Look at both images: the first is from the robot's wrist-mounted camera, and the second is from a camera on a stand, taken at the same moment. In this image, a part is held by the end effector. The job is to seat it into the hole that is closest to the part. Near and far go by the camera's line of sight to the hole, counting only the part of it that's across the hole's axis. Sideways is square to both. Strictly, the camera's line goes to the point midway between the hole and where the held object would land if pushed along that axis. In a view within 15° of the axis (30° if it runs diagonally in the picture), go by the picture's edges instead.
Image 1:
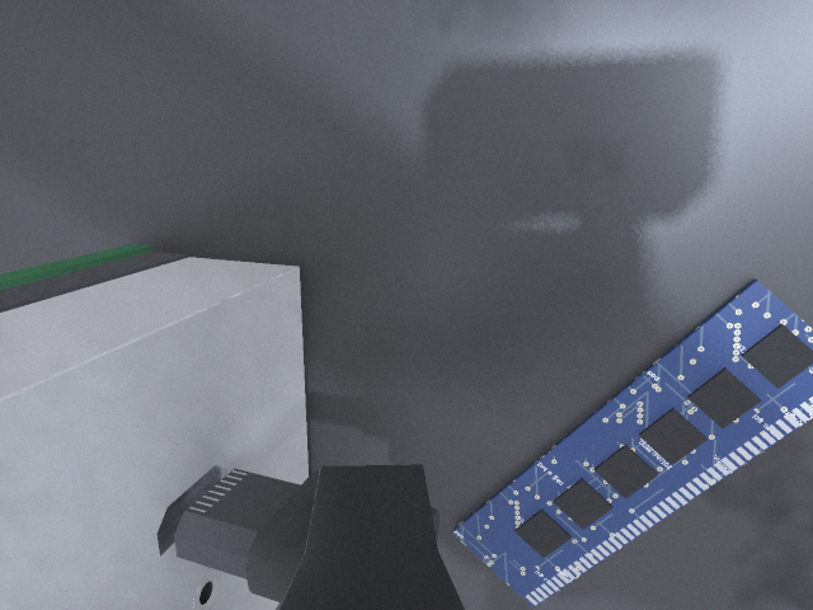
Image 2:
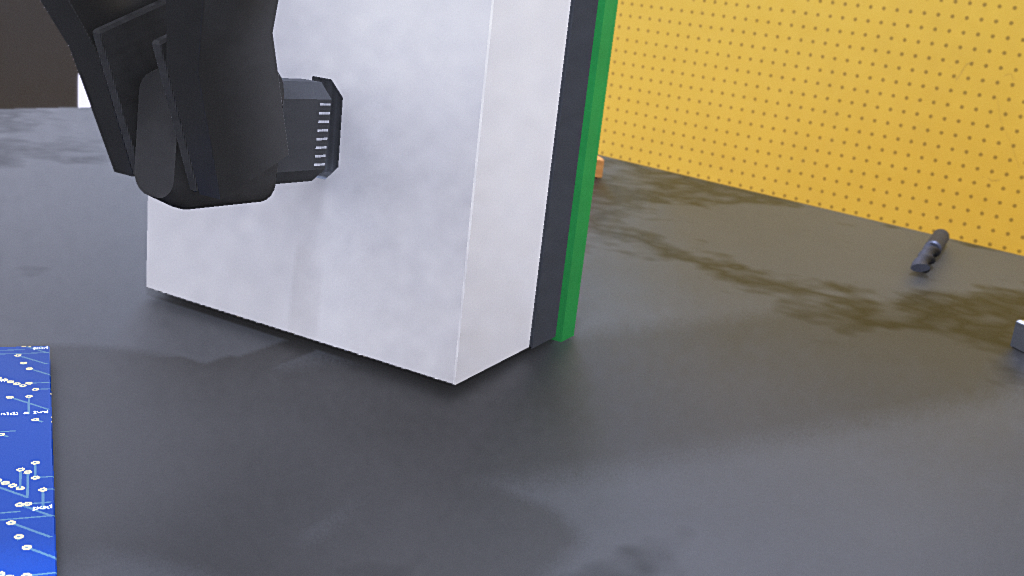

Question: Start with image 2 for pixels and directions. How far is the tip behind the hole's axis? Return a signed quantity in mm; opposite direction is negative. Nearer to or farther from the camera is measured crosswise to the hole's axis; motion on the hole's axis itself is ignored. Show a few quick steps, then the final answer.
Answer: Image 2: tip at [314, 131], hole at [324, 129]
Image 1: tip at [211, 504], hole at [195, 502]
Let g be the gap along the axis, d the offset away from image 2's camera, and s the offset downward in image 2
s ≈ 0.2 mm
In image 2 it looks 2.2 mm out along the axis: 0.63 g + 0.78 d = 2.2
In image 1 it looks 3.1 mm out along the axis: 0.84 g + 0.45 d + 0.3 s = 3.1
Solving: g = 3.7 mm, d = -0.2 mm
Final answer: -0.2
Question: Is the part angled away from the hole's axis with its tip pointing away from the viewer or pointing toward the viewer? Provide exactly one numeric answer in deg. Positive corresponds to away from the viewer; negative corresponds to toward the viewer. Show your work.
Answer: Tip at [314, 131]
30 mm back along its center line: [211, 134]
If it were straight, that would be at [211, 143]
The difference has a component of 1.2 px toward the viewer
At about 3.98 px/mm, that's 1.2 / 3.98 = 0.3 mm
Its rear end leans asin(0.3 / 30) = 1° that way, so its tip points away from the viewer
Final answer: 1
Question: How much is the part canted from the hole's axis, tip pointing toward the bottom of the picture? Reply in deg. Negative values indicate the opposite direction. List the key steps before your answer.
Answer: Tip at [314, 131]
30 mm back along its center line: [211, 134]
If it were straight, that would be at [211, 143]
The difference has a component of 9.2 px toward the top of the picture
At about 5.48 px/mm, that's 9.2 / 5.48 = 1.7 mm
Its rear end leans asin(1.7 / 30) = 3° that way, so its tip points toward the bottom of the picture
Final answer: 3
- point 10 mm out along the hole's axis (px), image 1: [239, 512]
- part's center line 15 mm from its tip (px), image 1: [277, 523]
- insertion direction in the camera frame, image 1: [-0.96, -0.10, 0.27]
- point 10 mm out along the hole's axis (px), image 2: [294, 132]
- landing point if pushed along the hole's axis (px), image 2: [325, 130]
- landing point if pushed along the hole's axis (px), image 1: [195, 501]
